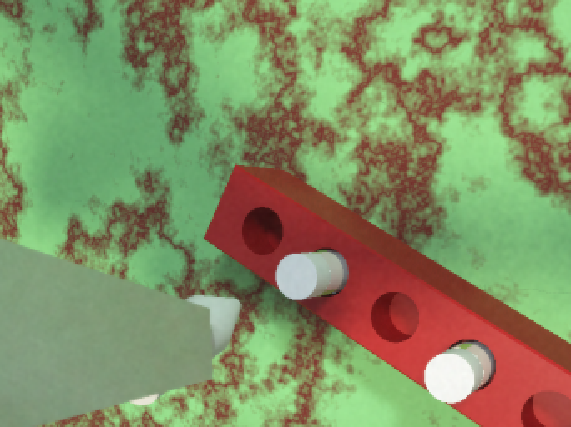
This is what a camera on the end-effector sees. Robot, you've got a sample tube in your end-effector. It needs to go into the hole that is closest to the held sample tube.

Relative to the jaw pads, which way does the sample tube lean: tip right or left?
Right
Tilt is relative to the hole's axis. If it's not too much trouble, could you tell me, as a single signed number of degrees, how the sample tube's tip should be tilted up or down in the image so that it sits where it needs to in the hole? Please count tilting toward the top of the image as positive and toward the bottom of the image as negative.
-14°
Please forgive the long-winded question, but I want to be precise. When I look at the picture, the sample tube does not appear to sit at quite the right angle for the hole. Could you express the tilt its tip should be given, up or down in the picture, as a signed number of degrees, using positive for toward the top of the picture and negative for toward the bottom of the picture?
-14°
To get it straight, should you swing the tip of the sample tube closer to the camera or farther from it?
farther
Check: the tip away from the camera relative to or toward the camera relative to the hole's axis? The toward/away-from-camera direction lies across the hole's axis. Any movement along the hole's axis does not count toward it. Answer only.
Away
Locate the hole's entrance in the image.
(394, 317)
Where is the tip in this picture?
(234, 305)
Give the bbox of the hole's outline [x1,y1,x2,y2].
[370, 291, 419, 342]
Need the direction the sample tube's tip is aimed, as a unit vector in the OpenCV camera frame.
[0.50, -0.41, 0.76]
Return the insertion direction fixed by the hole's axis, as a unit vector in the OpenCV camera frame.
[0.50, -0.16, 0.85]
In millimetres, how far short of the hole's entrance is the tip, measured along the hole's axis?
84.2 mm
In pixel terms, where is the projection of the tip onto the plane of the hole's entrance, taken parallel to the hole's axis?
(361, 281)
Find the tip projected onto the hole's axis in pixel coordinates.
(278, 354)
